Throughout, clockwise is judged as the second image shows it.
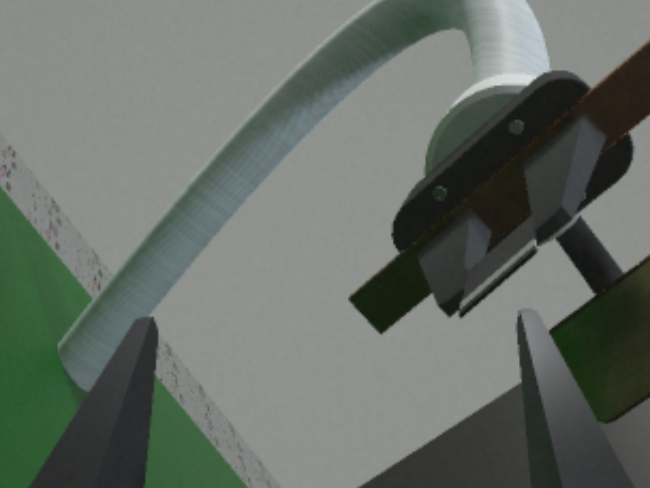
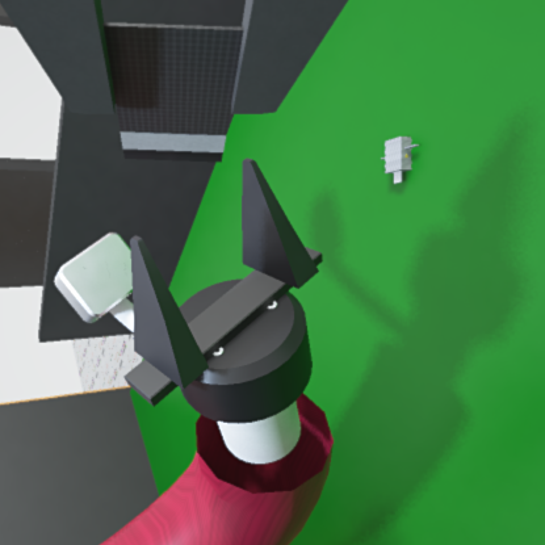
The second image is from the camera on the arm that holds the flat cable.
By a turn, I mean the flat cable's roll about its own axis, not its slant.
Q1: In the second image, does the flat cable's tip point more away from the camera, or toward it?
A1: away

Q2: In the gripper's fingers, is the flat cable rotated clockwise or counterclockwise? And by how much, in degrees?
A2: 2° clockwise
